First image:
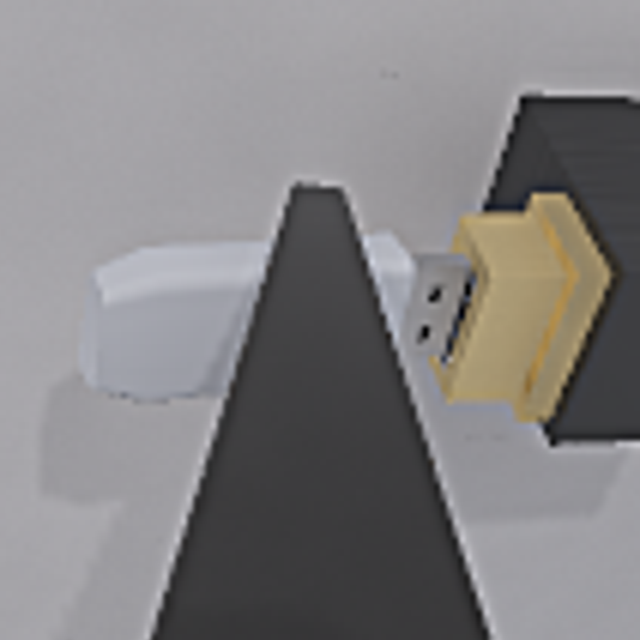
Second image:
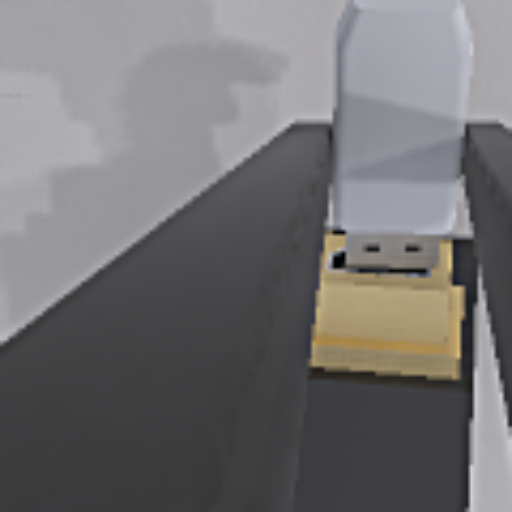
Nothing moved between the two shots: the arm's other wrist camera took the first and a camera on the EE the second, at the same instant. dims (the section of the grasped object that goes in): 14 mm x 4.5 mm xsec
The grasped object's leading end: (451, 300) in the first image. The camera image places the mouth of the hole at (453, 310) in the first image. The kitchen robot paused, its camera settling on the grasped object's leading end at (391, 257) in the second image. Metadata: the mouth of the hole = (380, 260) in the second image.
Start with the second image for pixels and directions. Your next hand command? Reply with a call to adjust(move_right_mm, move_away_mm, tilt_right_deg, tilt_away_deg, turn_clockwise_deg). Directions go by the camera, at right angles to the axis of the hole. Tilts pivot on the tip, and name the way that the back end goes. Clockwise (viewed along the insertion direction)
adjust(-1.6, 0.1, -2, 9, 6)

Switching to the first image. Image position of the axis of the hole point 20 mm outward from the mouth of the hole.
(301, 313)

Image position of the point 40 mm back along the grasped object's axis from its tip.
(145, 325)

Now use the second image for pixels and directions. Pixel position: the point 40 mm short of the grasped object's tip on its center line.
(403, 39)

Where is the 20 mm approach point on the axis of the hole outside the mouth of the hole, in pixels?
(380, 147)

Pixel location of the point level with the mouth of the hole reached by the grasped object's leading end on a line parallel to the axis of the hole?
(391, 261)

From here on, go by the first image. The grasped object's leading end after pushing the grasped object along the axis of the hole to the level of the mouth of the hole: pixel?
(456, 300)

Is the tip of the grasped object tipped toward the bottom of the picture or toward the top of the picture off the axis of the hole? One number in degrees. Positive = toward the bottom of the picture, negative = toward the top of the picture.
-3.3

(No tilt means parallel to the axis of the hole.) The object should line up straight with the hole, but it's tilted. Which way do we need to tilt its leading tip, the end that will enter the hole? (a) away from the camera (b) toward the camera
b

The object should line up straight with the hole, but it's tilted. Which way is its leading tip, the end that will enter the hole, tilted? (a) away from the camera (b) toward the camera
a
